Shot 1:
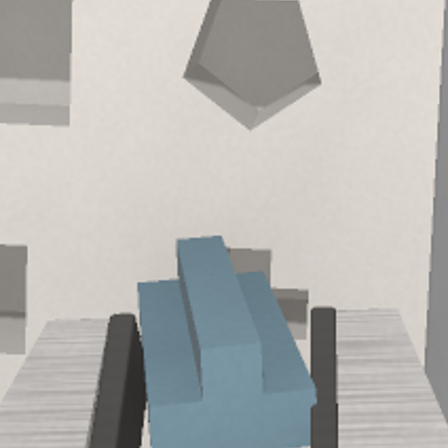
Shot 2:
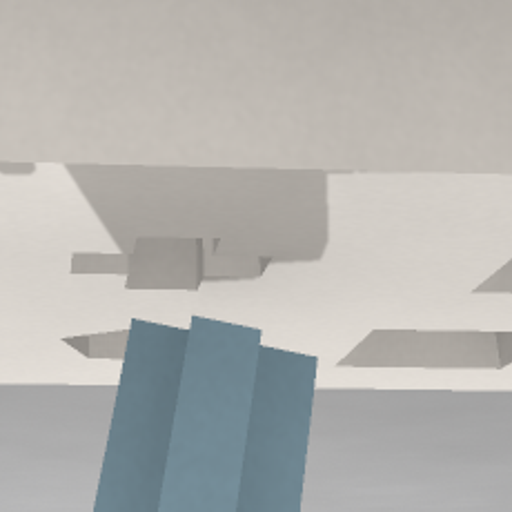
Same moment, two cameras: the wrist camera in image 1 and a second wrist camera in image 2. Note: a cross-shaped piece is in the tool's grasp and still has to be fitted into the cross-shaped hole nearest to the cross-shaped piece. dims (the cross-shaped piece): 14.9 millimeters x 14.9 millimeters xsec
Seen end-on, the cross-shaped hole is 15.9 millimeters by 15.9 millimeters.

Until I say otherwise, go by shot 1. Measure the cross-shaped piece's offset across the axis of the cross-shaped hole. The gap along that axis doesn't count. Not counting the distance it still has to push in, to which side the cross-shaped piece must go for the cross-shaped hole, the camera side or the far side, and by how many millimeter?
To the far side, 1.9 mm.

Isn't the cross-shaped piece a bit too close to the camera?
Yes

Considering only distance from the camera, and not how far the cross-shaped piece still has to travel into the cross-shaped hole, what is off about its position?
It is too close to the camera

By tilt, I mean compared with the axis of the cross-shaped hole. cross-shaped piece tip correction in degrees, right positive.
11

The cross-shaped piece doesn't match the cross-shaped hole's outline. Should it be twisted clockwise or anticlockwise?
clockwise

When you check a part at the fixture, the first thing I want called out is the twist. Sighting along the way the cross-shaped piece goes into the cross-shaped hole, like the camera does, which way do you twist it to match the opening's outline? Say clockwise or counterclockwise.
clockwise

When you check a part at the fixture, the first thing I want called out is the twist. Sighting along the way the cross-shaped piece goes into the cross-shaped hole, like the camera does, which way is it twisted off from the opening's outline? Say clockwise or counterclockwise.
counterclockwise

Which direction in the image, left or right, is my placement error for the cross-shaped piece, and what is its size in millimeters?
Left, 5.2 mm
